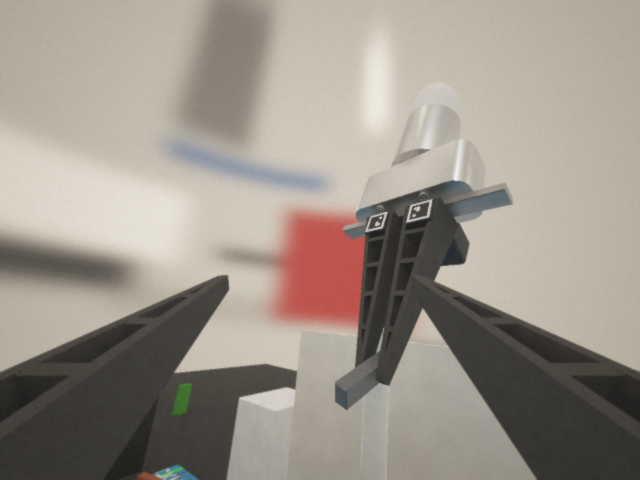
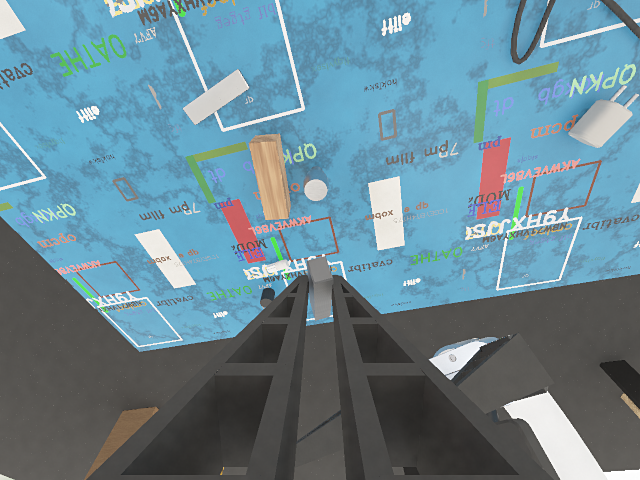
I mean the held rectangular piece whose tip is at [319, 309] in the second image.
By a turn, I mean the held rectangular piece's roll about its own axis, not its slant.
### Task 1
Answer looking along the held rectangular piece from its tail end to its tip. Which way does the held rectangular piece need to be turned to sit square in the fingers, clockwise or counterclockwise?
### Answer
clockwise

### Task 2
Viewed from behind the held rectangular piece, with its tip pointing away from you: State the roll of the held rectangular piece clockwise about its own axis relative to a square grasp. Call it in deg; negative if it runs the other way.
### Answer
-16

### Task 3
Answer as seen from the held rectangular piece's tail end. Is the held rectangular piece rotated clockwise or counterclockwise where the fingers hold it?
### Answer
counterclockwise

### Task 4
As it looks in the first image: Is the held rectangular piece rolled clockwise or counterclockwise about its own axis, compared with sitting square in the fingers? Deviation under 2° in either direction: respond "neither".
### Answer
clockwise

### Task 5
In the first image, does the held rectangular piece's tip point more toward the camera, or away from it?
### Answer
toward
